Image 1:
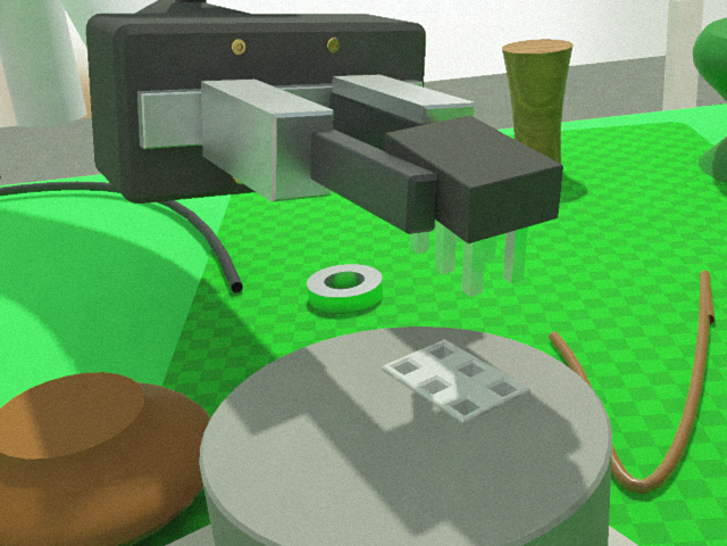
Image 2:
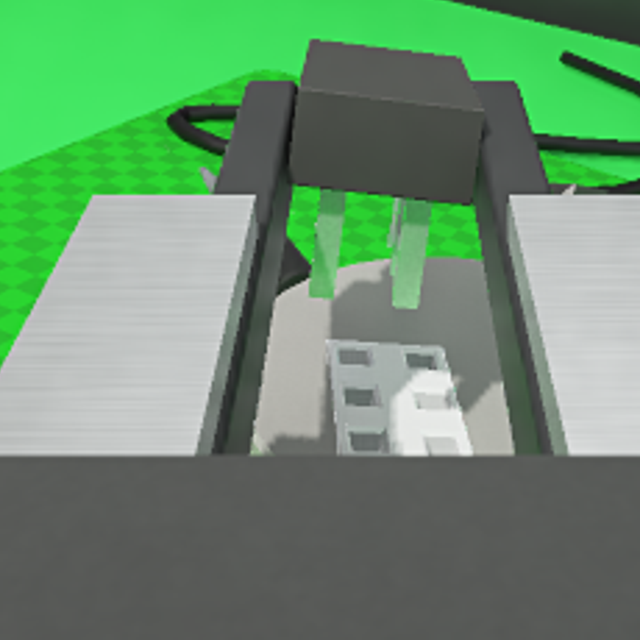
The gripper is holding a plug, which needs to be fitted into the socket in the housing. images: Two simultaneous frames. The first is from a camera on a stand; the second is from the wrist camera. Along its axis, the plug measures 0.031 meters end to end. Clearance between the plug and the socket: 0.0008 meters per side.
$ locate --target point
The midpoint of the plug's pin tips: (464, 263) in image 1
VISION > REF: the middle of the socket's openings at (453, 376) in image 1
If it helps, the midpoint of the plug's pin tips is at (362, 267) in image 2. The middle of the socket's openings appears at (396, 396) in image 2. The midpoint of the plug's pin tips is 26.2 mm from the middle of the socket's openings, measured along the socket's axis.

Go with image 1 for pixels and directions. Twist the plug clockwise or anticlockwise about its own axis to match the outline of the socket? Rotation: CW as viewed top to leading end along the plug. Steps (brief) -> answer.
Across its leading end, its midline runs from (438, 271) to (490, 256)
Matched to the socket, that would run from (440, 272) to (488, 254)
So it's rolled about 6° clockwise
Answer: anticlockwise

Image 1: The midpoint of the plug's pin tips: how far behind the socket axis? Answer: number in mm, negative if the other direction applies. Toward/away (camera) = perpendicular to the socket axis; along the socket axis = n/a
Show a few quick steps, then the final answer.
Image 1: leading end at (464, 263), socket at (453, 376)
Image 2: leading end at (362, 267), socket at (396, 396)
Let g be the gap along the axis, d the offset away from image 1's camera, and s the offset to the right in image 1
s ≈ 4.1 mm
In image 1 it looks 27.9 mm out along the axis: 0.85 g + 0.52 d - 0.01 s = 27.9
In image 2 it looks 17.8 mm out along the axis: 0.84 g - 0.49 d + 0.24 s = 17.8
Solving: g = 26.3 mm, d = 10.8 mm
Answer: 10.8

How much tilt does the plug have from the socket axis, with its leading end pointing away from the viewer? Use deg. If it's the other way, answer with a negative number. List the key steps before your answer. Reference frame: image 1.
Leading end at (464, 263)
30 mm back along its center line: (470, 152)
If it were straight, that would be at (460, 148)
The difference has a component of 3.5 px toward the viewer
At about 1.28 px/mm, that's 3.5 / 1.28 = 2.7 mm
Its top leans asin(2.7 / 30) = 5° that way, so its leading end points away from the viewer
Answer: 5

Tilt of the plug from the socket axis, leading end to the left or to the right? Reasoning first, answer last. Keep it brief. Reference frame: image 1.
Leading end at (464, 263)
30 mm back along its center line: (470, 152)
If it were straight, that would be at (460, 148)
The difference has a component of 9.5 px to the right
At about 4.27 px/mm, that's 9.5 / 4.27 = 2.2 mm
Its top leans asin(2.2 / 30) = 4° that way, so its leading end points to the left
Answer: left
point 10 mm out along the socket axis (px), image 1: (451, 341)
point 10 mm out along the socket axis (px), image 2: (405, 343)
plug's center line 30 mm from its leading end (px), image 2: (387, 76)
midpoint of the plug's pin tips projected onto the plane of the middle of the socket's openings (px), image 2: (340, 413)
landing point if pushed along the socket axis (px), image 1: (468, 354)

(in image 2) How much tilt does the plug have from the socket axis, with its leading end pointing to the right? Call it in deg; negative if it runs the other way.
1

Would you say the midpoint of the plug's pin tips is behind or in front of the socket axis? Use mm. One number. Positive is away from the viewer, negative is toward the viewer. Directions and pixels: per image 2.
-7.6

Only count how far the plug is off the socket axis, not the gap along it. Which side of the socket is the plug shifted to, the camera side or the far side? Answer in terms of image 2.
The camera side, 7.6 mm.
